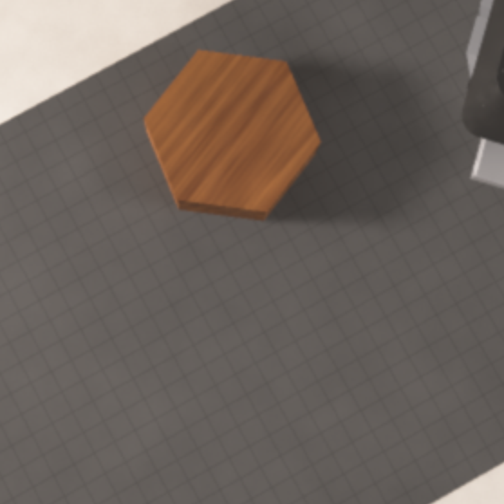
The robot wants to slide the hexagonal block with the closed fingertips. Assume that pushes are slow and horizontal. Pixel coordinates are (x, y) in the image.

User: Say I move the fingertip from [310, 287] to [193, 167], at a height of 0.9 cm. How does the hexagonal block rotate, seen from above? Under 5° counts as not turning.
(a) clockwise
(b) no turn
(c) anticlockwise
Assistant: a
